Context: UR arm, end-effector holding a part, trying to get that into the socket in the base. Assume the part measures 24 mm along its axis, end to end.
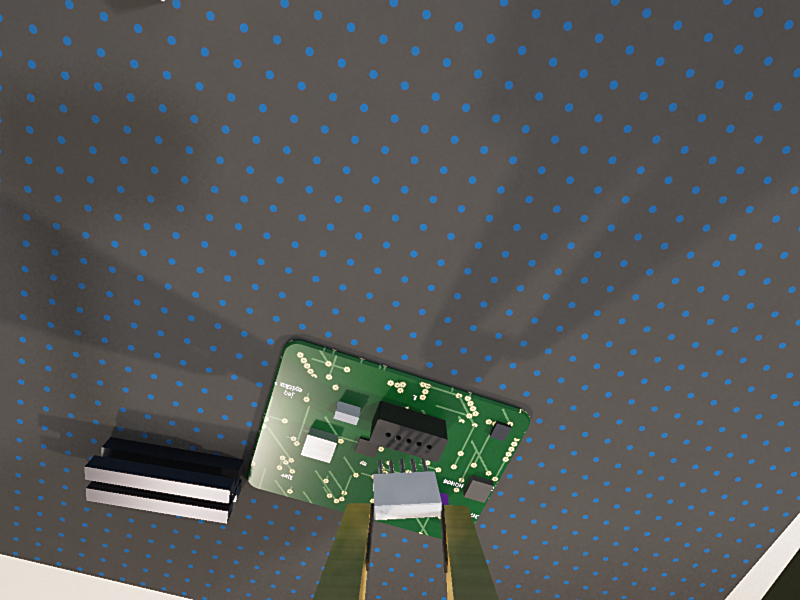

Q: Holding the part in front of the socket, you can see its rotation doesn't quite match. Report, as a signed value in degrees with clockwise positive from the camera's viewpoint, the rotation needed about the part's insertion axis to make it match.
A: +18.9 degrees
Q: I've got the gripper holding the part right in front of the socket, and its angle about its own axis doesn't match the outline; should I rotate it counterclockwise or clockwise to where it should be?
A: Rotate it 18.9° clockwise.
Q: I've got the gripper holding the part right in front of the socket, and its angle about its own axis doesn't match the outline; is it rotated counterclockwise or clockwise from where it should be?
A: It's rotated 18.9° counterclockwise from where it should be.
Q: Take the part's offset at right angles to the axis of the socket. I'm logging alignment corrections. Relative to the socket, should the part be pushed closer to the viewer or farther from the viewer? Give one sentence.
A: It should be pushed closer to the viewer.
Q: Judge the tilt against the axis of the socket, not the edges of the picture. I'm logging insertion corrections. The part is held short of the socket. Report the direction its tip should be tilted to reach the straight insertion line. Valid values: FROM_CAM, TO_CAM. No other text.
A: TO_CAM
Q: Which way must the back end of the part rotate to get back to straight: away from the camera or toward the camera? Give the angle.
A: Away from the camera, 6.8°
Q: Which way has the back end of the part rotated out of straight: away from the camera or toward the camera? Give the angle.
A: Toward the camera, 6.8°
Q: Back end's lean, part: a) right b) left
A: a
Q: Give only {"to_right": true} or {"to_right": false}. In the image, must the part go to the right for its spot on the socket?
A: {"to_right": true}
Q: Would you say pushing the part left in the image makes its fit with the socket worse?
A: Yes
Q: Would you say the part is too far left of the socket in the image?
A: Yes
